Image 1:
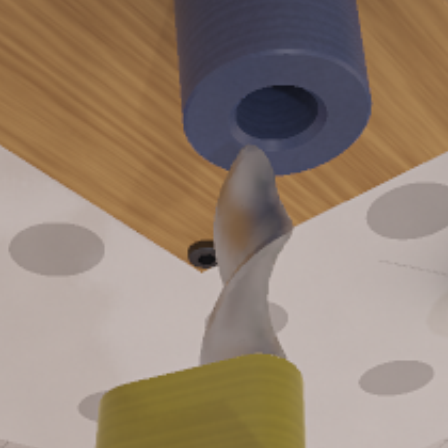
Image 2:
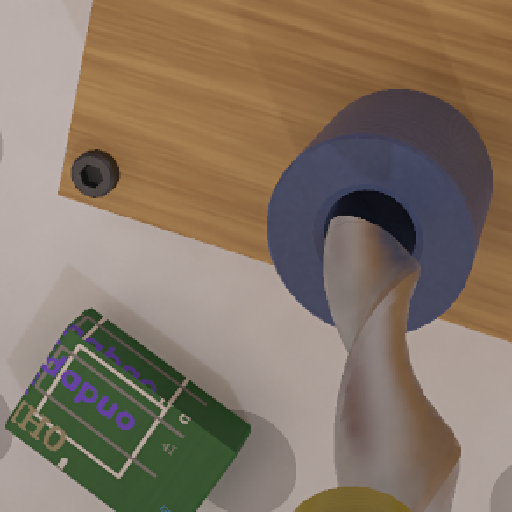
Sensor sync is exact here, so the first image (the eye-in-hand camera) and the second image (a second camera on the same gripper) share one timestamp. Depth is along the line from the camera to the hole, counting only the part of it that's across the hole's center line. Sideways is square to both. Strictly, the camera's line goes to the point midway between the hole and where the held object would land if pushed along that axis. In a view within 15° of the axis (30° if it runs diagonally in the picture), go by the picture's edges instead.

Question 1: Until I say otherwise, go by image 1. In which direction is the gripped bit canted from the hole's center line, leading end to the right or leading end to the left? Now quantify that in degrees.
6° right

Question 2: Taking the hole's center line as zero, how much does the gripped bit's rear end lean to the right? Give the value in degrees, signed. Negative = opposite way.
-6

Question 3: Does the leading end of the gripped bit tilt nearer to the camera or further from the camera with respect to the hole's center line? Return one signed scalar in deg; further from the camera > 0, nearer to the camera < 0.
18

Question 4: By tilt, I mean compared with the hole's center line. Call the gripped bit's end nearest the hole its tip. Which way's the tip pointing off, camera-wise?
Away from the camera.

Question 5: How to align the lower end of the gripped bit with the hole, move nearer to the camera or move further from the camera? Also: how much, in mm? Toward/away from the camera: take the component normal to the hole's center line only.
1 mm nearer

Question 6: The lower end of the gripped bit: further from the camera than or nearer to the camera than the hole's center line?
further
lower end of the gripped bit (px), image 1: [257, 176]
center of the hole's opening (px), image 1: [277, 119]
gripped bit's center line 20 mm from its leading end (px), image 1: [250, 280]
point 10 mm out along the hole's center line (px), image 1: [284, 184]
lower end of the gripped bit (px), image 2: [368, 242]
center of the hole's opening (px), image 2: [367, 238]
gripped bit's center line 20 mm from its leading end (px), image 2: [386, 370]
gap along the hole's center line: 8 mm
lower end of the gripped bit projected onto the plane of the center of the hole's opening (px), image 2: [383, 215]
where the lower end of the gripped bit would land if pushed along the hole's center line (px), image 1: [252, 126]
